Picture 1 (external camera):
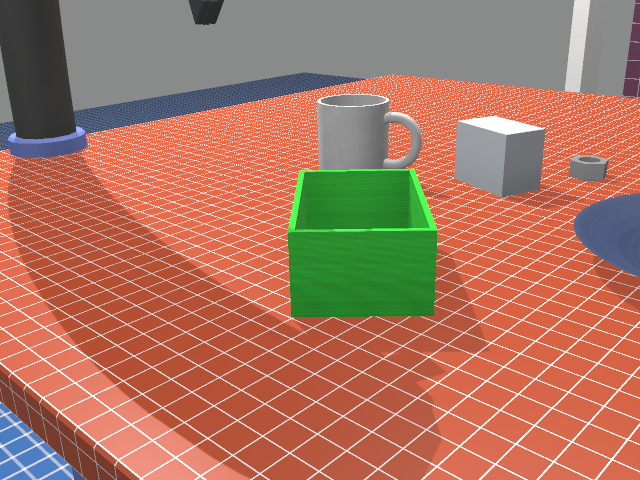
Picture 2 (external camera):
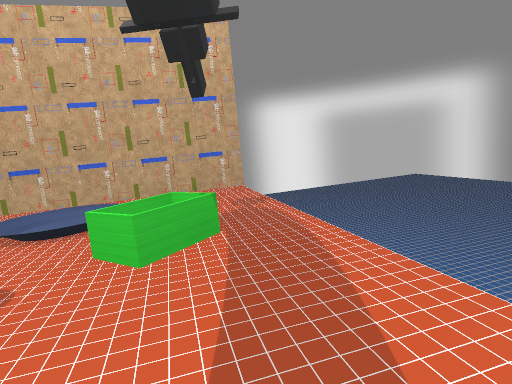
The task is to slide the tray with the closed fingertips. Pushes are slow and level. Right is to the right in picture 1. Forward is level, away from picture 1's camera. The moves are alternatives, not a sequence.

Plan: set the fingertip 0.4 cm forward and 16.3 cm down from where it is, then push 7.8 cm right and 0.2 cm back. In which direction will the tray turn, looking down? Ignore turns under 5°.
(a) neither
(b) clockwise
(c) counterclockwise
a

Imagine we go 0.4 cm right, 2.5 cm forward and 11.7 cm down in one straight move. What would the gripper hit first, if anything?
Nothing

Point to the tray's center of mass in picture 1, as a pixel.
(359, 243)

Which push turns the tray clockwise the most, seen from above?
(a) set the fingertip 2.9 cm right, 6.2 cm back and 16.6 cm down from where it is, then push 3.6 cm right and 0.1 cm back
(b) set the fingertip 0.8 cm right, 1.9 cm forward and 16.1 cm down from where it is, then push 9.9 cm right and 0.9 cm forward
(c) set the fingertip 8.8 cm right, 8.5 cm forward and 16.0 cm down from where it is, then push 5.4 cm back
(b)

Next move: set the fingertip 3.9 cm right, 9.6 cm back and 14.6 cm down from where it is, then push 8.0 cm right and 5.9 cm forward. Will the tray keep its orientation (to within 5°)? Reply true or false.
false

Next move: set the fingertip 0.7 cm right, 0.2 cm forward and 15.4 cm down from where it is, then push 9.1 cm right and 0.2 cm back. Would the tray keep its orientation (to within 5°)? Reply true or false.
true

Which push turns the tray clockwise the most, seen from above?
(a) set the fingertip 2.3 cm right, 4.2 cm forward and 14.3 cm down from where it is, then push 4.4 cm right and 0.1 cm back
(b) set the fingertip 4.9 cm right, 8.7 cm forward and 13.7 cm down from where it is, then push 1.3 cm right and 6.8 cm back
(a)
